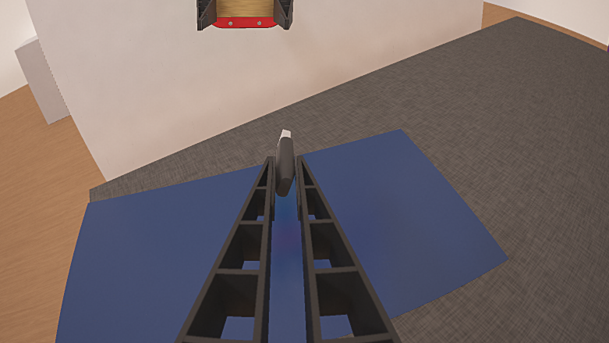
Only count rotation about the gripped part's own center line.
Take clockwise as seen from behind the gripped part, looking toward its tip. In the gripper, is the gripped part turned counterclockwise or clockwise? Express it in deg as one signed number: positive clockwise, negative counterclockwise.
18
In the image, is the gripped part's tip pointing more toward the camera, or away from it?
away
